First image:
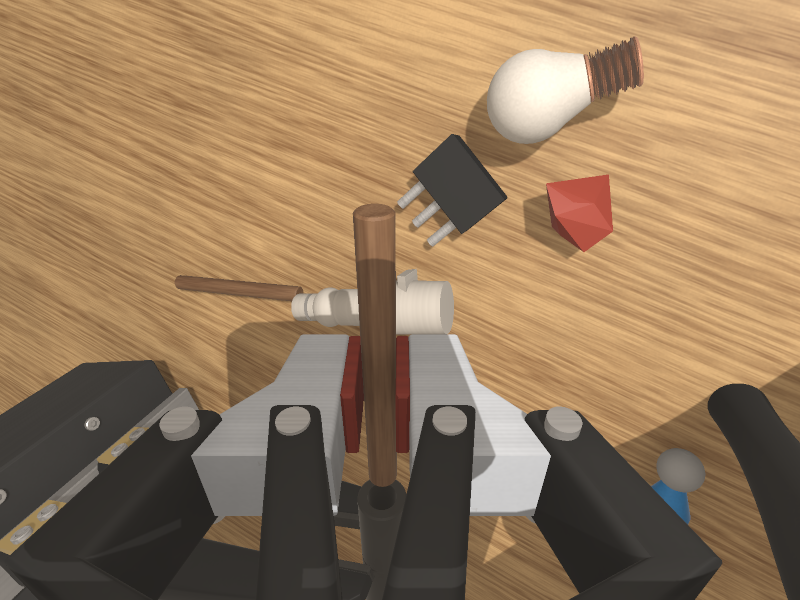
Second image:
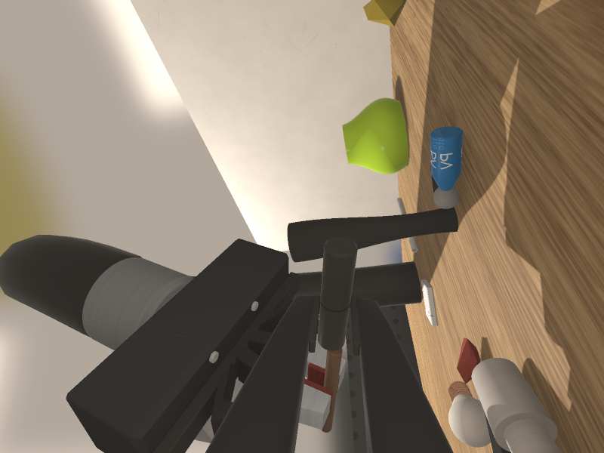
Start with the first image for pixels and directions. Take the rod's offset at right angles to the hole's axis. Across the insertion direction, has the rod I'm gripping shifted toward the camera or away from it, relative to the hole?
It has shifted away from the camera.
